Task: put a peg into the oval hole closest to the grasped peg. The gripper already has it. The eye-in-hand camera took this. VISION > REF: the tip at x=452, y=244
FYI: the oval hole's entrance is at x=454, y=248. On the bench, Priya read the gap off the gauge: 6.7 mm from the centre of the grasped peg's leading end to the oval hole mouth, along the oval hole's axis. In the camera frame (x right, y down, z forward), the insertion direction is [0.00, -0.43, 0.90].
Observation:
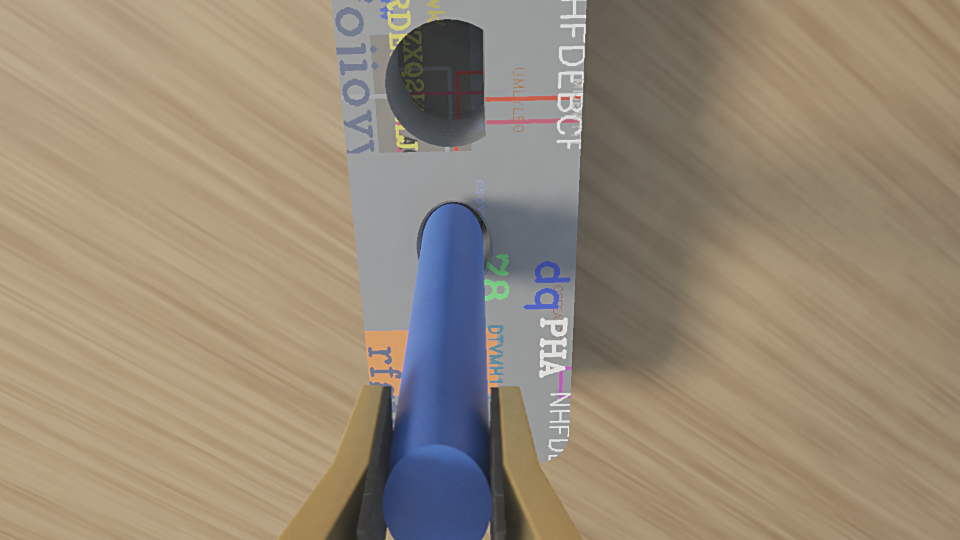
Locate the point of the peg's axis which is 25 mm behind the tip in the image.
x=450, y=282
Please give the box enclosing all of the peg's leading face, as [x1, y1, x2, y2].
[422, 204, 483, 283]
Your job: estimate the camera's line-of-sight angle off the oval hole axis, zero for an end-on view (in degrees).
24
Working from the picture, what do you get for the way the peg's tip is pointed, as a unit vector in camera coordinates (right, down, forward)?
[0.00, -0.43, 0.90]
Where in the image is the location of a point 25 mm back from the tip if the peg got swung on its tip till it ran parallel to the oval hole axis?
x=450, y=282
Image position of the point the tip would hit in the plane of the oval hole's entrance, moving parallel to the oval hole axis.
x=453, y=236
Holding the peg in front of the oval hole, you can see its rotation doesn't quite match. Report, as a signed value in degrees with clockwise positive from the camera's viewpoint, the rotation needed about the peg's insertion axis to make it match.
-2 degrees
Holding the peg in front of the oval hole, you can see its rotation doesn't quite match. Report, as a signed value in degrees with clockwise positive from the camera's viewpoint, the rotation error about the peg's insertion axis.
+2 degrees
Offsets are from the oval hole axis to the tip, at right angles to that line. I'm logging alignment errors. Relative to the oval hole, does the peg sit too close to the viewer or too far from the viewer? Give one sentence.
It sits too close to the viewer.
